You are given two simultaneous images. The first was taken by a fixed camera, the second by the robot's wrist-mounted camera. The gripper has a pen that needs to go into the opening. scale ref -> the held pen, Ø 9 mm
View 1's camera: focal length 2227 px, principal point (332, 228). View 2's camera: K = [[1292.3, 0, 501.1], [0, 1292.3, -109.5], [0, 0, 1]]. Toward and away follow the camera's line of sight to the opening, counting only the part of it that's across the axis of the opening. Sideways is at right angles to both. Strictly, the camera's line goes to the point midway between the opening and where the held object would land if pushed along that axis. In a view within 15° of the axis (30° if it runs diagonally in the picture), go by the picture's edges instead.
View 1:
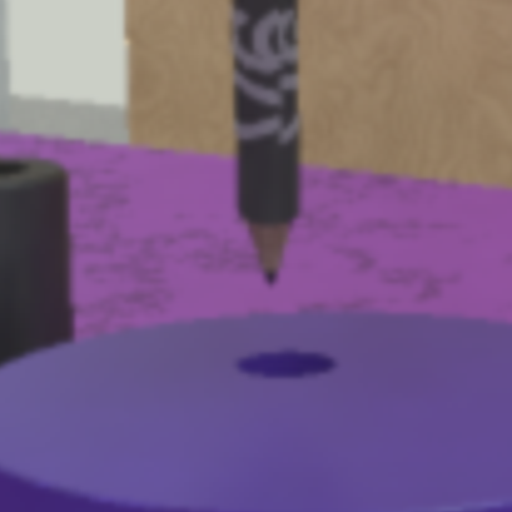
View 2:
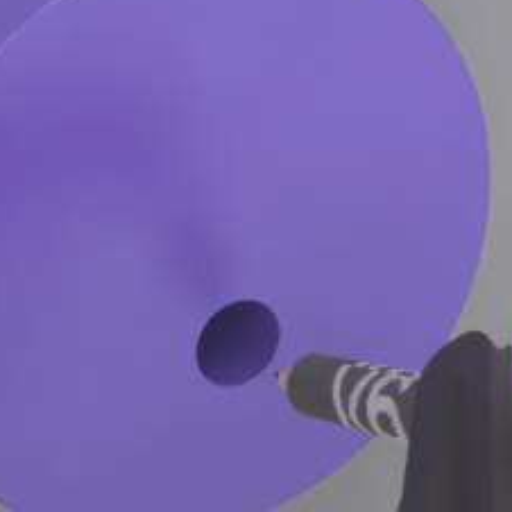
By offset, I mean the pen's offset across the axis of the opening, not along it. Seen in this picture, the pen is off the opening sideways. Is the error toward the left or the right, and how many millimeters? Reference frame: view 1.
Toward the left, 2 mm
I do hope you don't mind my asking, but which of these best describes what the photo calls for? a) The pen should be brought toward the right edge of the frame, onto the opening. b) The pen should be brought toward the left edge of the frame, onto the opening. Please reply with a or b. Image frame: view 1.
a
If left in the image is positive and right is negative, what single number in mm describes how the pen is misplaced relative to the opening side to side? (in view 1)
+2 mm
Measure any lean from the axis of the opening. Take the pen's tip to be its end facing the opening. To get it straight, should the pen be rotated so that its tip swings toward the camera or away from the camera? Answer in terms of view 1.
Toward the camera
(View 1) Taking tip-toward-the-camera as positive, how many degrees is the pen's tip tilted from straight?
-17 degrees
